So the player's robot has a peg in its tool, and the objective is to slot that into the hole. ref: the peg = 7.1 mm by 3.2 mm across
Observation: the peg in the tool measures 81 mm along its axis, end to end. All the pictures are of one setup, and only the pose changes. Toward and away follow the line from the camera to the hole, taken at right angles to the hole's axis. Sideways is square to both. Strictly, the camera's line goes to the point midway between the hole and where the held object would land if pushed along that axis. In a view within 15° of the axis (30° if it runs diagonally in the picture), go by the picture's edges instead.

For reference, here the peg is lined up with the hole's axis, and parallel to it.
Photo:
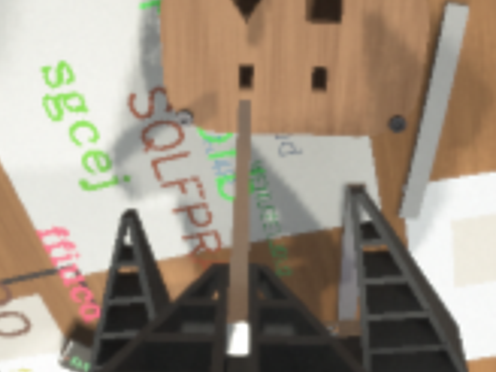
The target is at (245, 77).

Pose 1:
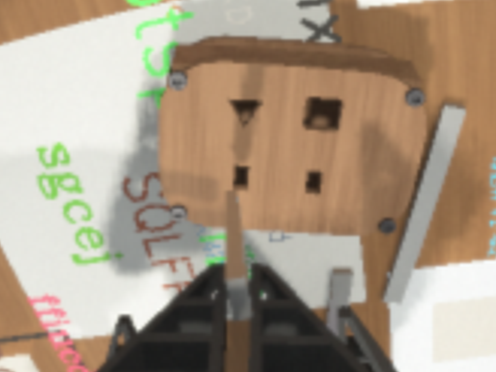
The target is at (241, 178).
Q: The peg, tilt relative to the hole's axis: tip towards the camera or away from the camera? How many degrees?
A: away, 24 degrees
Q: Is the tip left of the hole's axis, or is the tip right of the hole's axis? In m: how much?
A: left, 0.0019 m
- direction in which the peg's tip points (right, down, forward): [0.01, -0.37, 0.93]

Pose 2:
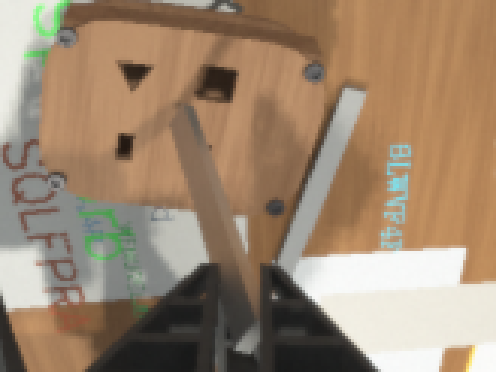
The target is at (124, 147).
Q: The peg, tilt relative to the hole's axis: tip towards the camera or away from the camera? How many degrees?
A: away, 1 degree
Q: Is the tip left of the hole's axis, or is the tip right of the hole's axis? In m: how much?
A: right, 0.0143 m
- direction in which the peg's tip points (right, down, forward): [-0.19, -0.70, 0.69]

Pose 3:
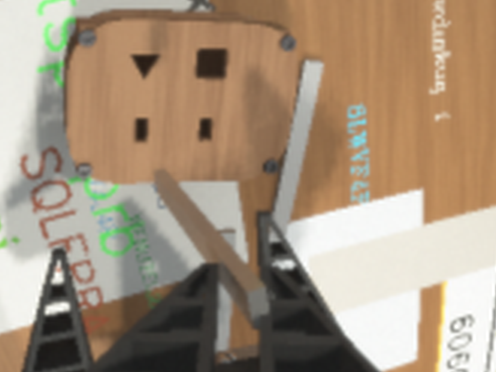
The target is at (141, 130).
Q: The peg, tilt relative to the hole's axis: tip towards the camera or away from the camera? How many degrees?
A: away, 8 degrees
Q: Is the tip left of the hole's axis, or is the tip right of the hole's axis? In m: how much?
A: left, 0.0013 m
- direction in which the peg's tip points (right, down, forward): [-0.27, -0.45, 0.85]

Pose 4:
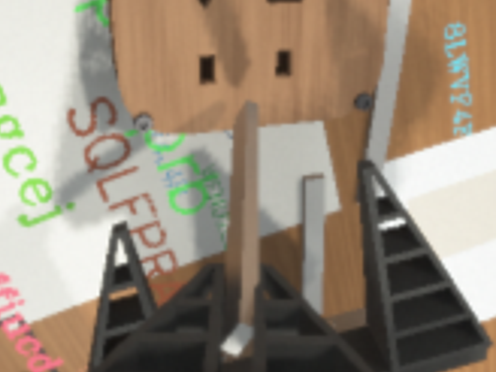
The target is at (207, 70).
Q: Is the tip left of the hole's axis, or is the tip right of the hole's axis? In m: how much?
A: right, 0.0026 m
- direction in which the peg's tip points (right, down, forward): [0.04, -0.71, 0.70]
